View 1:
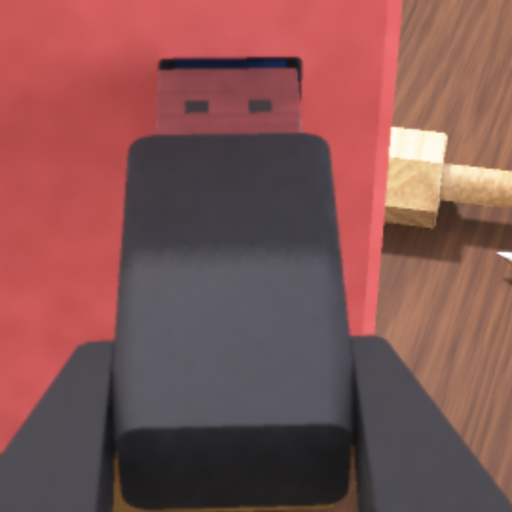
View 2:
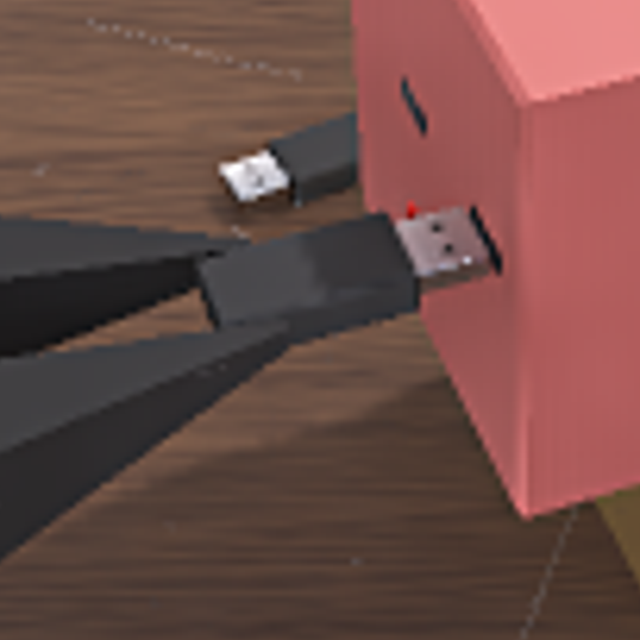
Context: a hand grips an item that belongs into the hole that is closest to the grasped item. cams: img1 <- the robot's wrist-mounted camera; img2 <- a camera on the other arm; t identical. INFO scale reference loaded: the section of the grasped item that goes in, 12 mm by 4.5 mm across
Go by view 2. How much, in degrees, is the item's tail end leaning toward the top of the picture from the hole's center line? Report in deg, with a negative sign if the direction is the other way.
0

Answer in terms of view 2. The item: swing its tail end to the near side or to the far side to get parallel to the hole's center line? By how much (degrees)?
0°
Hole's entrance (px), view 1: (230, 81)
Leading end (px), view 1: (228, 88)
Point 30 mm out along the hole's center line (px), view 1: (236, 322)
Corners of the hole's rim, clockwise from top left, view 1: (157, 58), (302, 56), (301, 104), (160, 106)
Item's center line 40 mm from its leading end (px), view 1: (234, 442)
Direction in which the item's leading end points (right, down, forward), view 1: [-0.04, -0.69, 0.73]
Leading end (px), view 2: (477, 239)
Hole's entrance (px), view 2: (485, 239)
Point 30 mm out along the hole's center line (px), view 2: (298, 289)
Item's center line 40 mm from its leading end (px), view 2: (224, 307)
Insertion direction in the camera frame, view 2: [0.93, -0.25, 0.27]
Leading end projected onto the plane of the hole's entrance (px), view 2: (485, 237)
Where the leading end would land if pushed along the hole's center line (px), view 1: (228, 80)

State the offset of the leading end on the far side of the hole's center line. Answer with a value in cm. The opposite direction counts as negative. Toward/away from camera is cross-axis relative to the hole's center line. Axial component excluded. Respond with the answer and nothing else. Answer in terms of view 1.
-0.01

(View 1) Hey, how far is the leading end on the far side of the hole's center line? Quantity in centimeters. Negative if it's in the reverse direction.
-0.01

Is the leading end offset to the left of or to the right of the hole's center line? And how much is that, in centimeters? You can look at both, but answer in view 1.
Left, 0.02 cm

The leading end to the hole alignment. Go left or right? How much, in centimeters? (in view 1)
Right, 0.02 cm
